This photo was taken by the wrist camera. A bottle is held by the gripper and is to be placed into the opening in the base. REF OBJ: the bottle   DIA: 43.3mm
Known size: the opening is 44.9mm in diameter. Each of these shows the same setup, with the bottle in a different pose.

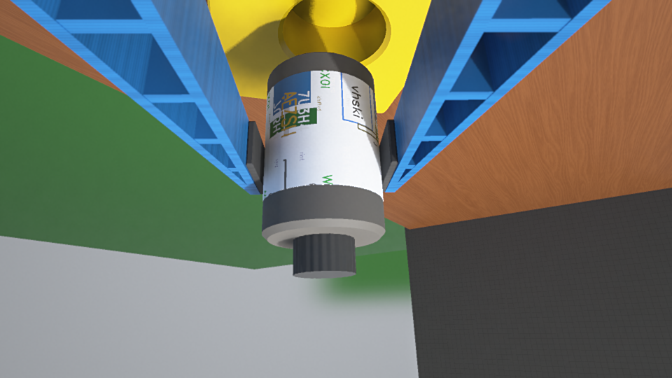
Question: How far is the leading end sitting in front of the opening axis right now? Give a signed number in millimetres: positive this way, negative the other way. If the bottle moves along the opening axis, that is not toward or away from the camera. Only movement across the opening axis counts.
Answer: 1

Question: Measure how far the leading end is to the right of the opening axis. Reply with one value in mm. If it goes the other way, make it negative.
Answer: -6
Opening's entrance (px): (334, 38)
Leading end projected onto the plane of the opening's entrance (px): (320, 37)
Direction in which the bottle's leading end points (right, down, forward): [-0.03, -0.94, 0.34]

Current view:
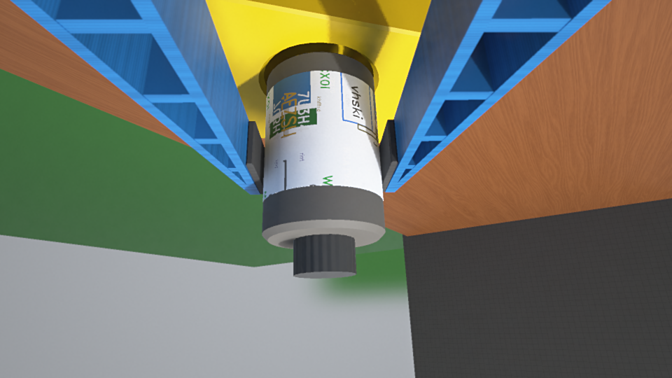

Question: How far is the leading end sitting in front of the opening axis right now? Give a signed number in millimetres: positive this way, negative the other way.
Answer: 0

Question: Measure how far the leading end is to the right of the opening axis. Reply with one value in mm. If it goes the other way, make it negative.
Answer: 1
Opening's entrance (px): (319, 84)
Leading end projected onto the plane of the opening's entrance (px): (320, 83)
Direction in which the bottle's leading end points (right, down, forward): [-0.03, -0.94, 0.33]

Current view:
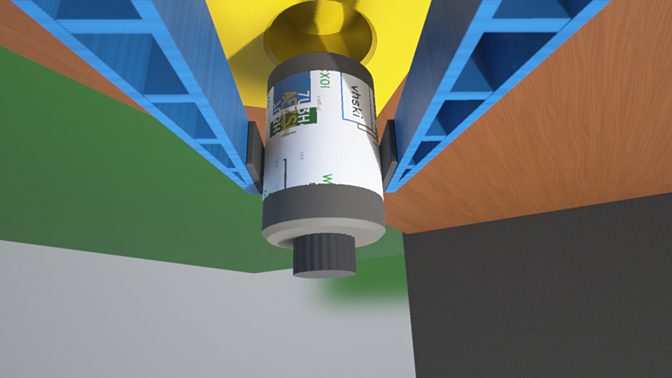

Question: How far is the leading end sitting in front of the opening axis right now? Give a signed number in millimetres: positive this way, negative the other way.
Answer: 0

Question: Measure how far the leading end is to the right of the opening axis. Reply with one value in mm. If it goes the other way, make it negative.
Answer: 0
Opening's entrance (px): (320, 46)
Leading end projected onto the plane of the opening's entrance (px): (320, 45)
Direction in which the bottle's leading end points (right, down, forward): [-0.03, -0.94, 0.34]

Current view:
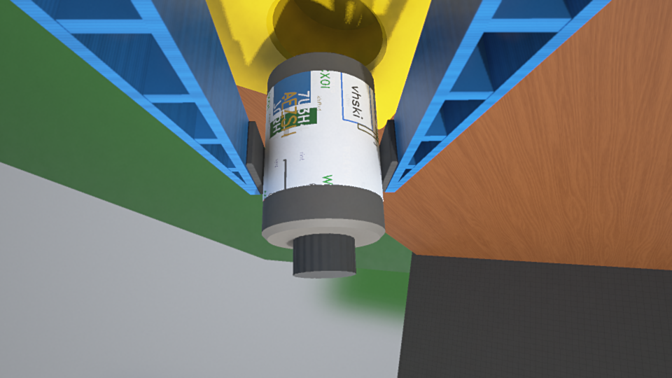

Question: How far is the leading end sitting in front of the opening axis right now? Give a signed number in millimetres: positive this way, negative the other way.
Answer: -9

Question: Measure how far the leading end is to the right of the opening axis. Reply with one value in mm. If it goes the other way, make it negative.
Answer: 2
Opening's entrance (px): (326, 39)
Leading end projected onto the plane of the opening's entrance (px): (328, 55)
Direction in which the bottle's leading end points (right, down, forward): [-0.03, -0.94, 0.34]

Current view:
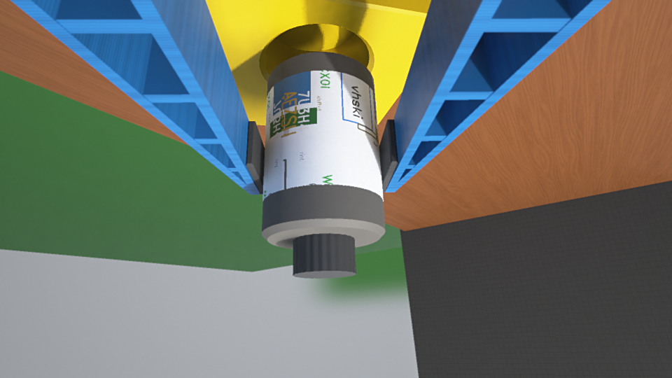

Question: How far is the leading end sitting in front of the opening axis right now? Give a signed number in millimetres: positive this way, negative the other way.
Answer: 3

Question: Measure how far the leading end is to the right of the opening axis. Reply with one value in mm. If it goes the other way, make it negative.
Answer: 1
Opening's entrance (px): (317, 66)
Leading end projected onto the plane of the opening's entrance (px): (319, 62)
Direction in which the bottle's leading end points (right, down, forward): [-0.03, -0.94, 0.34]

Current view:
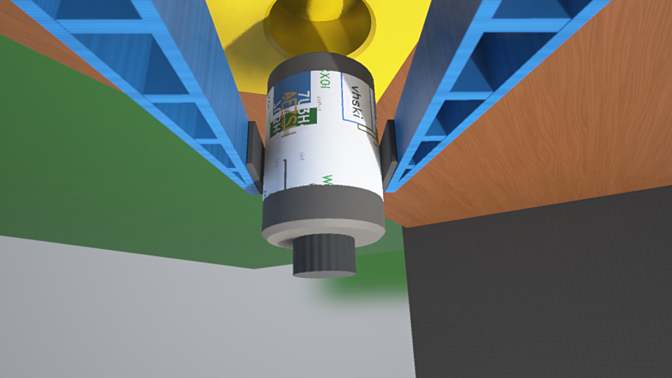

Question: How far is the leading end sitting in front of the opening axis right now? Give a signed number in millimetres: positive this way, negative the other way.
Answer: 0

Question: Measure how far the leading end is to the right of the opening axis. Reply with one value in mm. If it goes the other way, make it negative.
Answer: 0
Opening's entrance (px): (320, 30)
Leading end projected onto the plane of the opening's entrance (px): (320, 30)
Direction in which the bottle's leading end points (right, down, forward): [-0.03, -0.94, 0.34]

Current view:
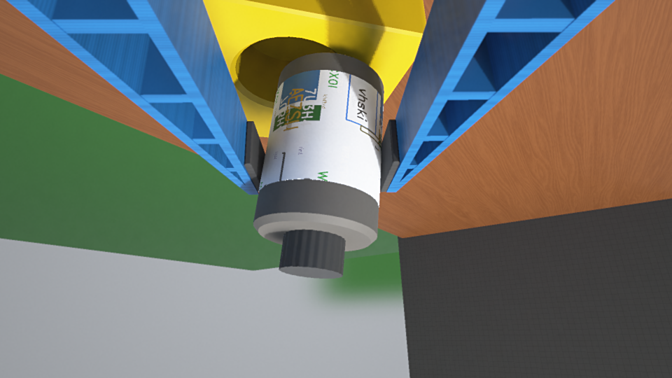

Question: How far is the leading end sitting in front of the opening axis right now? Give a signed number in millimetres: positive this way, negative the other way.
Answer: 0

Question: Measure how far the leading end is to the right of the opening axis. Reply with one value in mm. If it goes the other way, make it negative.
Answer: 17
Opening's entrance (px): (291, 79)
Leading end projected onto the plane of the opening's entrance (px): (331, 80)
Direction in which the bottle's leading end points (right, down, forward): [0.09, -0.92, 0.38]
